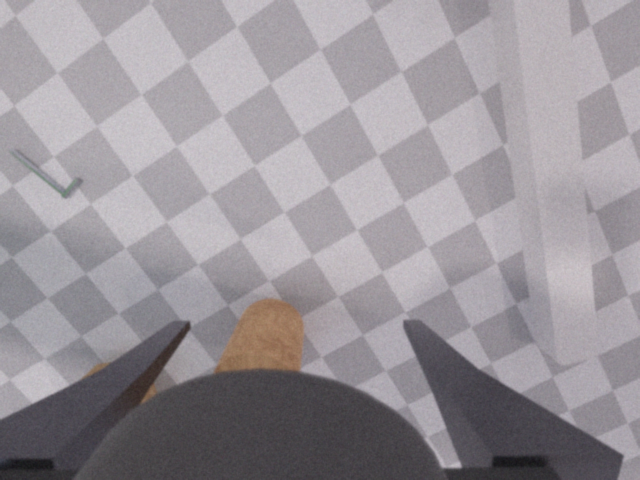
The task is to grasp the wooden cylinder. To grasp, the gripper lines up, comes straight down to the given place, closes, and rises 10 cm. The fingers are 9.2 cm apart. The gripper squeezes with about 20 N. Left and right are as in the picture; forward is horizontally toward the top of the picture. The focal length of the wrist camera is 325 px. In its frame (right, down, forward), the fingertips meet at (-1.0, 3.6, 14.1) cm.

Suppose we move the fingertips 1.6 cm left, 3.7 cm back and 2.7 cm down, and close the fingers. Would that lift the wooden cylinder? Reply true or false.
true

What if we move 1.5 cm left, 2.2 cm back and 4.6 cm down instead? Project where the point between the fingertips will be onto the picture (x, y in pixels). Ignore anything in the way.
(277, 319)
